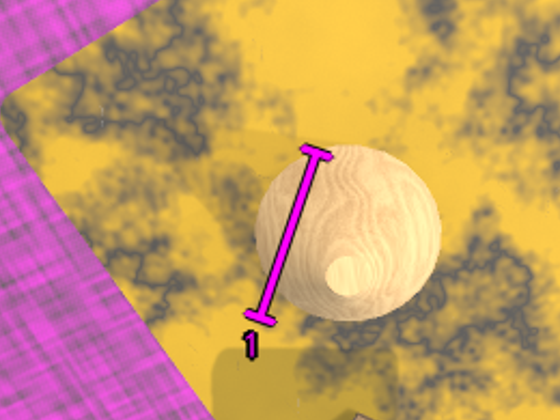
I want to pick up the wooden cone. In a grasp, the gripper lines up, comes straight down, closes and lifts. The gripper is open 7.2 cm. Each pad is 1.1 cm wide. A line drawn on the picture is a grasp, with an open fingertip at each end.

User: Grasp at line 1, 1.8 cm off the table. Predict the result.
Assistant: It slips out as the fingers close.
